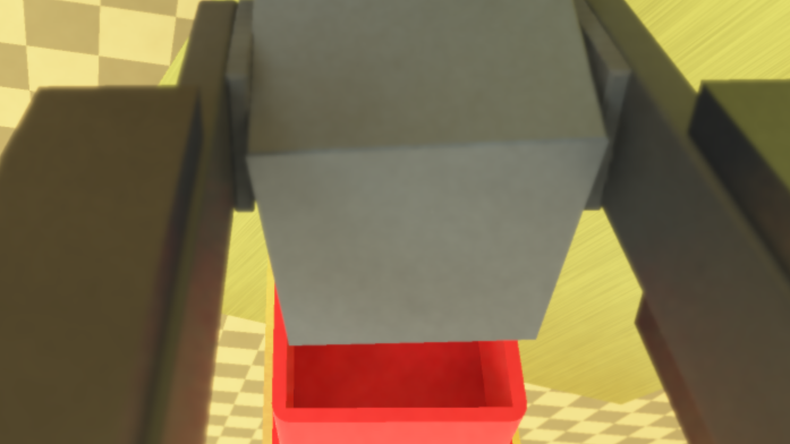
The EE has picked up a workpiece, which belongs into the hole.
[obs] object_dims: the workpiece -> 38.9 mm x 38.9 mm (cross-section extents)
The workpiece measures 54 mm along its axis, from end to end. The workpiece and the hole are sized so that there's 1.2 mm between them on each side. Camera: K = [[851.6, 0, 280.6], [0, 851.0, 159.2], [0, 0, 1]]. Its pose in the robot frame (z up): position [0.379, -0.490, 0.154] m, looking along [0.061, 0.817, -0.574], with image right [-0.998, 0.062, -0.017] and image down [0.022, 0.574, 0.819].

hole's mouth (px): (392, 304)
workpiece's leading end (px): (402, 237)
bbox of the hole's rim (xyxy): [285, 212, 513, 408]
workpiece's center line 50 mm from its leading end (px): (410, 37)
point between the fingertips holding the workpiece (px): (404, 60)
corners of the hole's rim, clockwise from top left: (288, 216), (485, 212), (513, 407), (285, 408)
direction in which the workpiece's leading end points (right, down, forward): [0.10, 0.57, 0.82]
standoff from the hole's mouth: 25.7 mm
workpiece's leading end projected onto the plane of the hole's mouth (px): (395, 302)
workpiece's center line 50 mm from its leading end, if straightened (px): (424, 36)
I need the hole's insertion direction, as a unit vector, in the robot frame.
[0.00, 1.00, 0.00]
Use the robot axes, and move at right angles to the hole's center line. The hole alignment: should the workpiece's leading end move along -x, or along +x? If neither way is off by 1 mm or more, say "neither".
neither
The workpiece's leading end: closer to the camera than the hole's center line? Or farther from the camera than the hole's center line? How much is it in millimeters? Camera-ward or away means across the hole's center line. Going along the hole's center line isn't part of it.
farther, 0.6 mm
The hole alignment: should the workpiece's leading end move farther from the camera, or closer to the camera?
closer
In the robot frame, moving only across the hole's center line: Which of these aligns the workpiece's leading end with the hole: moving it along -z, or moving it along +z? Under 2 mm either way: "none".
none
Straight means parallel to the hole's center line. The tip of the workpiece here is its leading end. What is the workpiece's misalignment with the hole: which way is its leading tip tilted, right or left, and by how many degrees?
Right, 2.0 degrees
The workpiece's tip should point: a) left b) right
a
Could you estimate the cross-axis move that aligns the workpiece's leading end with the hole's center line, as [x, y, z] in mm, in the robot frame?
[0.8, 0.0, 0.5]
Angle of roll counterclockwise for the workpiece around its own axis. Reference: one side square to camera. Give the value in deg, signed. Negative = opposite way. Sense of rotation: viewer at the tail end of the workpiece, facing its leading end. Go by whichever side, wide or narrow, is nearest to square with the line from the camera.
+5.6
